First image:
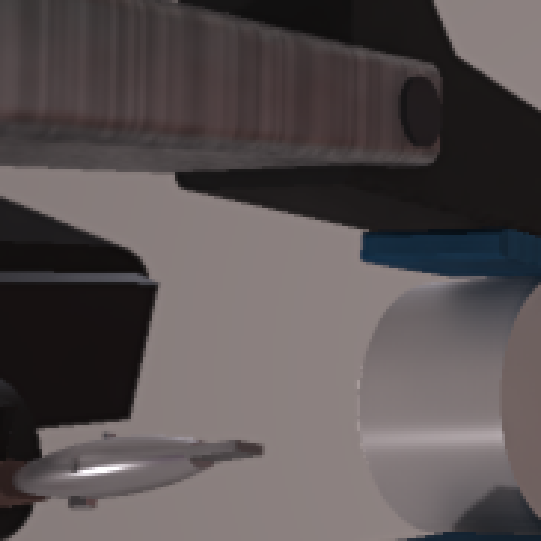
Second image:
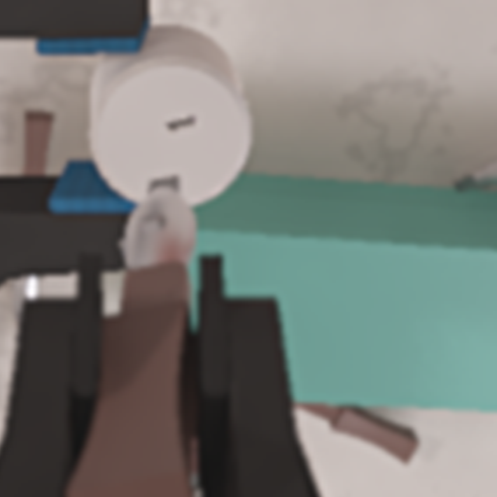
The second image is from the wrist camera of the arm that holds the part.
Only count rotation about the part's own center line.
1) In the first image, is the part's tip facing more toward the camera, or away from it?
Toward

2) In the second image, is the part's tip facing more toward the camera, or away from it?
Away

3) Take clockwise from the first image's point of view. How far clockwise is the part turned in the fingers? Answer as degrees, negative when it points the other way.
13
